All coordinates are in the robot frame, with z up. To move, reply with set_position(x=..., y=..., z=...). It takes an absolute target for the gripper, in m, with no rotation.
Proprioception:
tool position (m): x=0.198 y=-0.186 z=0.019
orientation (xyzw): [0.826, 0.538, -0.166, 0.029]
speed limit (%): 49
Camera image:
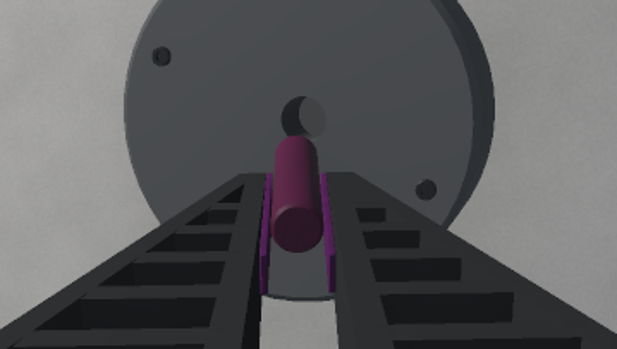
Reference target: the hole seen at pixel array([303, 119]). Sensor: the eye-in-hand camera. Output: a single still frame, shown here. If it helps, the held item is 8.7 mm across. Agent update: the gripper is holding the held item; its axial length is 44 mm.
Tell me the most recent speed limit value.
49%
